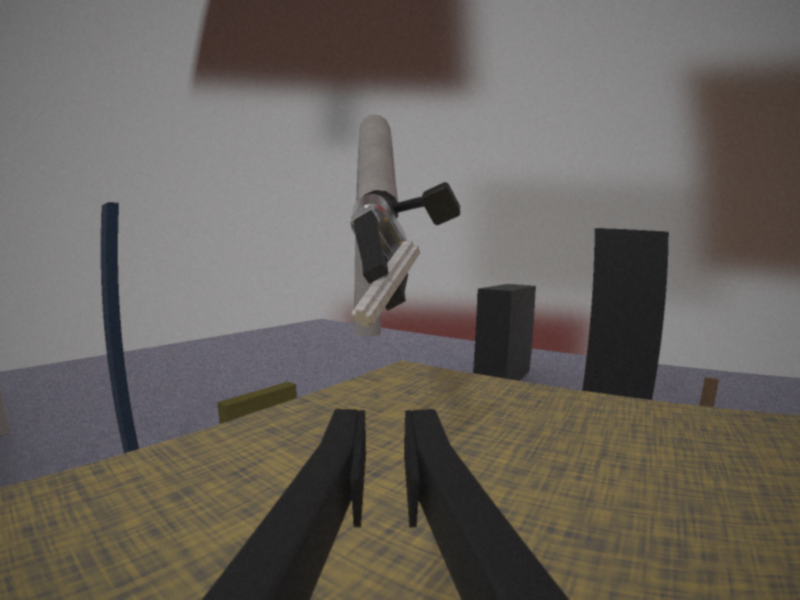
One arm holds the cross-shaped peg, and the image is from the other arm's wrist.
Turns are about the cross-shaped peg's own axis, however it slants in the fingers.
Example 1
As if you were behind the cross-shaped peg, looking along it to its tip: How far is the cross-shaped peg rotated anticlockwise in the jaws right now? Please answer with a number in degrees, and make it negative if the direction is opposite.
16
